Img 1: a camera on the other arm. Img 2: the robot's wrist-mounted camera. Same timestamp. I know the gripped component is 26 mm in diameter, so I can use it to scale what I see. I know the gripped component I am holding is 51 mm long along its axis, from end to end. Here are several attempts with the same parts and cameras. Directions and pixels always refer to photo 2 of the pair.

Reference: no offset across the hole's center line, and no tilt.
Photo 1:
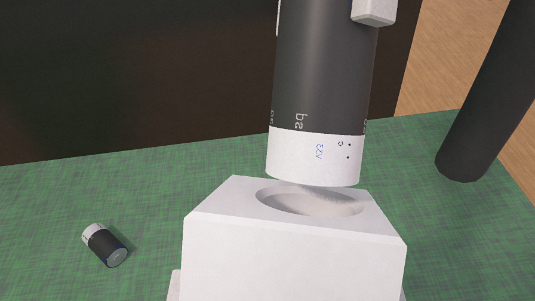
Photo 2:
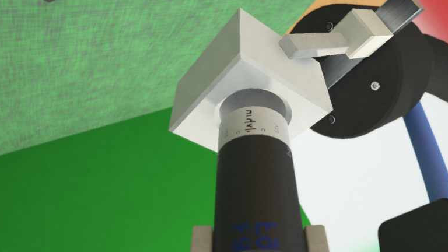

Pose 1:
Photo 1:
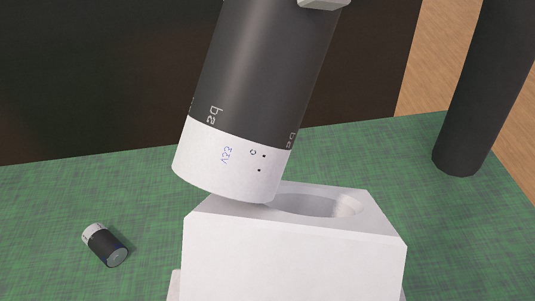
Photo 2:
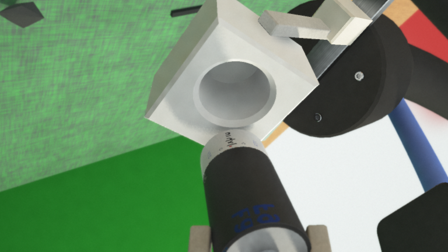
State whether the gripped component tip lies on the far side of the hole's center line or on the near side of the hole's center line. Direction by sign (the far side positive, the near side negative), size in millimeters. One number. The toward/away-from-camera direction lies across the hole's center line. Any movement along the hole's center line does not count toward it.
25.8

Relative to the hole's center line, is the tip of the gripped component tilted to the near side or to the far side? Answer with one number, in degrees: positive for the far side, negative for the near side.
12
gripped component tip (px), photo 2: (232, 157)
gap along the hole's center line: 5.7 mm
